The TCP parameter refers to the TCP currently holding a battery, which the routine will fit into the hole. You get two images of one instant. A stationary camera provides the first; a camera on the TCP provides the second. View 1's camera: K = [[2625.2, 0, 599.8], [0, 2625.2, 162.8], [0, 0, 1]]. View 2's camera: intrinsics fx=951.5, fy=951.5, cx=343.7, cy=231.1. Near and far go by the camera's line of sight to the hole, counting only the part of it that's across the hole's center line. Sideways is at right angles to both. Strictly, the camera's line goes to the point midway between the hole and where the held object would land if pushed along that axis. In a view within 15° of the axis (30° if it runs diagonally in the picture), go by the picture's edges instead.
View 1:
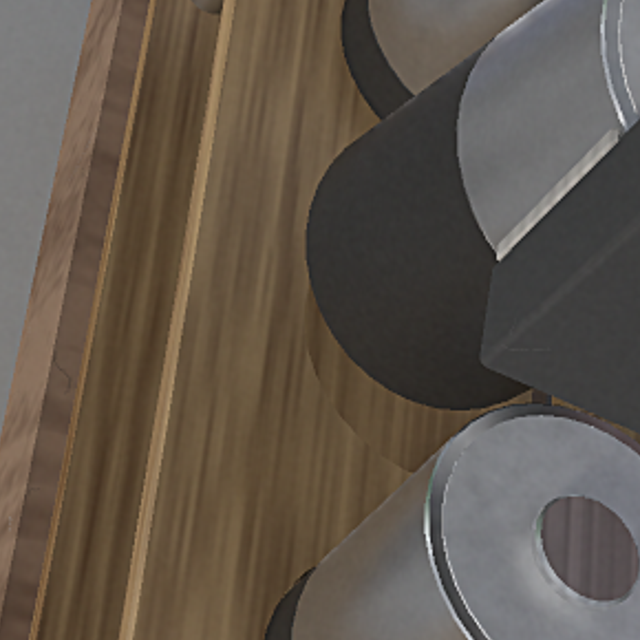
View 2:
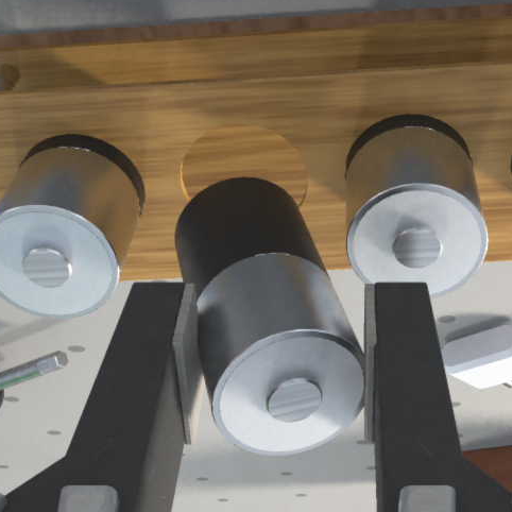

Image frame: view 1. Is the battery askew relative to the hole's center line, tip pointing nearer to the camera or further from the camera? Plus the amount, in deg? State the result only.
Further, 13°
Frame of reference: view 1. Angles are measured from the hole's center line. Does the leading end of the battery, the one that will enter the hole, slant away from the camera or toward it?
away
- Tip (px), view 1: (442, 263)
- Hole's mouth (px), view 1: (437, 353)
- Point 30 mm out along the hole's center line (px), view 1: (614, 177)
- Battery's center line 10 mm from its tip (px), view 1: (497, 230)
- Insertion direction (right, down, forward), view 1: [-0.52, 0.53, 0.67]
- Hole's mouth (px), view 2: (244, 180)
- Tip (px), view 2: (239, 233)
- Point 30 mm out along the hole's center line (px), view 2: (229, 264)
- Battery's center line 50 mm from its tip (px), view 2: (293, 396)
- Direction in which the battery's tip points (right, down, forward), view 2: [-0.26, -0.52, 0.82]
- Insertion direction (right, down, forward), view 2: [0.00, -0.55, 0.83]
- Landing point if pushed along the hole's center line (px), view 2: (244, 203)
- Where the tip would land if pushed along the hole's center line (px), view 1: (382, 326)
